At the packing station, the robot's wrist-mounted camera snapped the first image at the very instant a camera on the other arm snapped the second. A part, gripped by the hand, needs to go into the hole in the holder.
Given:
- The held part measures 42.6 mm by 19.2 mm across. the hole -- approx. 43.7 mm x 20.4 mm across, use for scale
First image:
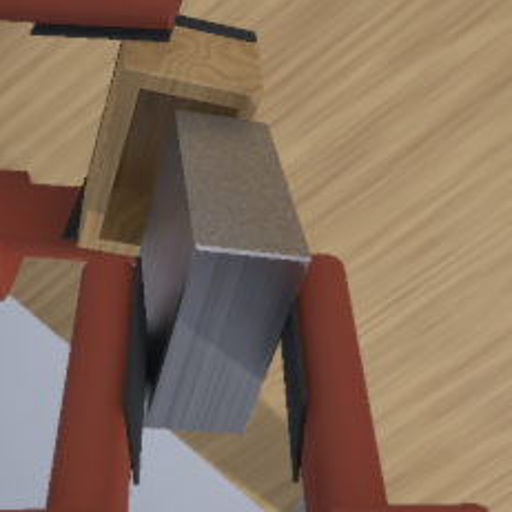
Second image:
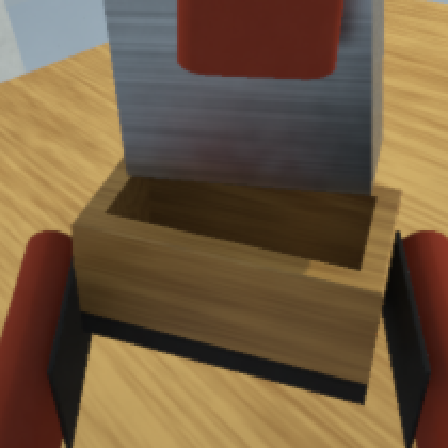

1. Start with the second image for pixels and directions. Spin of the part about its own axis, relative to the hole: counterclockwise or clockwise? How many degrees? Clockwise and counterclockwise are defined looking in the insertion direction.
2° counterclockwise

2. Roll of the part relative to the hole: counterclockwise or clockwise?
counterclockwise

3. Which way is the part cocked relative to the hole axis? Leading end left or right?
right

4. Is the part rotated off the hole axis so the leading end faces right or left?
right

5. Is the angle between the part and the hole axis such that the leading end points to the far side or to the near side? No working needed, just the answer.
near side

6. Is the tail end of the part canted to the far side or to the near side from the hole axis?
far side

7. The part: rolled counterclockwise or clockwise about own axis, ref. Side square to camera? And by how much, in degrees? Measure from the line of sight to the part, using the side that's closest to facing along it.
15° clockwise

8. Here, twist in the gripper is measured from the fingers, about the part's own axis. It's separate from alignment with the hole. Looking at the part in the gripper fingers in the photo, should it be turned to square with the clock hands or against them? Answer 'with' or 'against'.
against

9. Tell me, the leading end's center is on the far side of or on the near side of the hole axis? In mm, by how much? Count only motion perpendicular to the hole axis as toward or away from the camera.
7.2 mm to the far side

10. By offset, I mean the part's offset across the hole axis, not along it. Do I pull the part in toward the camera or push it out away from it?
Pull it in toward the camera, 7.2 mm.
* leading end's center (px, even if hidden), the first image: [197, 199]
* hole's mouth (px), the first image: [163, 177]
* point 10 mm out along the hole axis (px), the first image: [162, 210]
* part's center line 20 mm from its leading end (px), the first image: [207, 263]
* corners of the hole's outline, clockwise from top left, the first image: [139, 88], [238, 108], [184, 253], [97, 238]
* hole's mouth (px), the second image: [244, 204]
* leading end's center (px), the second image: [257, 159]
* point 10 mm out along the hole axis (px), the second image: [247, 157]
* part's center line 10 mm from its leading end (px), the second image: [254, 109]
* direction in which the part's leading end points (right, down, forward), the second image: [0.06, 0.92, 0.39]
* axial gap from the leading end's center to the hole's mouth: 4.7 mm
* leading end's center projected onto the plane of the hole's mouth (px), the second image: [256, 181]
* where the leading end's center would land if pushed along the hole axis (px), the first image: [197, 184]
